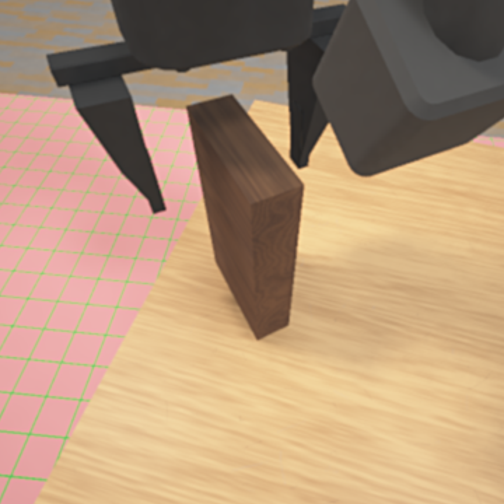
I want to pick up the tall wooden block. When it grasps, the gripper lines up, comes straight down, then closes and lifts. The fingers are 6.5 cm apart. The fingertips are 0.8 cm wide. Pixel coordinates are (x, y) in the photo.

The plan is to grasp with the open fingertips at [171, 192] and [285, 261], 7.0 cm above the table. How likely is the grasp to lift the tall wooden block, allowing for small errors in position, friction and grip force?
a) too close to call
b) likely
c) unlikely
a
